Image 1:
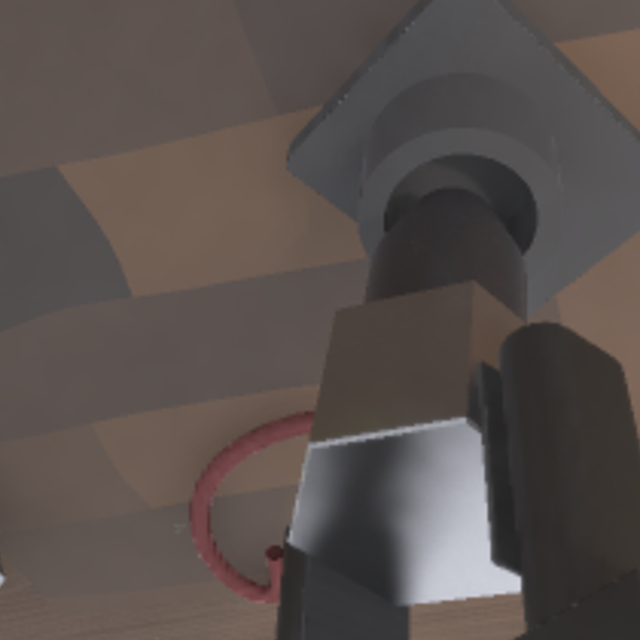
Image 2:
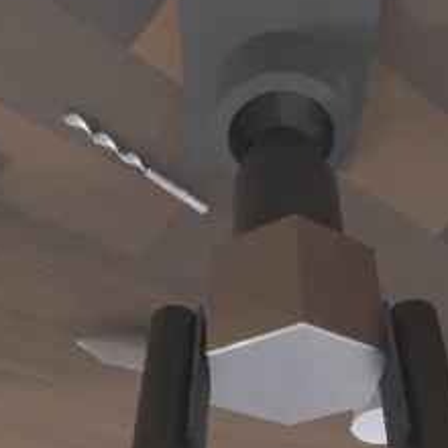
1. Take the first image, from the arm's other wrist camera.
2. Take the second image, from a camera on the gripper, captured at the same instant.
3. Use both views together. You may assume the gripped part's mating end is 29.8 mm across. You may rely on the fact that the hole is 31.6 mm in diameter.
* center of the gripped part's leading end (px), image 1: (452, 226)
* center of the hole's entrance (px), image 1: (460, 223)
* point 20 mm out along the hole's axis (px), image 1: (462, 283)
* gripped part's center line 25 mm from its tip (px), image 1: (445, 301)
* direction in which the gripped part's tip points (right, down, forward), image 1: [0.09, -0.72, 0.68]
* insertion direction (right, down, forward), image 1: [0.03, -0.74, 0.67]
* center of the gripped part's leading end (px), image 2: (282, 150)
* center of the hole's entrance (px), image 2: (281, 138)
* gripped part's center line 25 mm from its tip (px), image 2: (285, 211)
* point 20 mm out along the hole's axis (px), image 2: (282, 182)
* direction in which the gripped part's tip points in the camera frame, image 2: [-0.02, -0.82, 0.57]
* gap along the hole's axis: 2.6 mm
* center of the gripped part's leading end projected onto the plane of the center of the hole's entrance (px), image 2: (282, 144)
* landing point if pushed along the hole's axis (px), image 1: (451, 218)
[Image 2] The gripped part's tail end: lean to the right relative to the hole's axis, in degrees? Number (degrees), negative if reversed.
1
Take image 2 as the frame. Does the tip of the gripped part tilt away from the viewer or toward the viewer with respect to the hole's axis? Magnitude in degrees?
3° toward
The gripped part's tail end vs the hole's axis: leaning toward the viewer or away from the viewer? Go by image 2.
away
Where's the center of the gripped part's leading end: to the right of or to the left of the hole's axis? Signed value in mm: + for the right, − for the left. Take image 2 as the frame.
0.2
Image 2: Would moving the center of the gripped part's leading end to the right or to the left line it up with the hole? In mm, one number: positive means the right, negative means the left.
-0.2
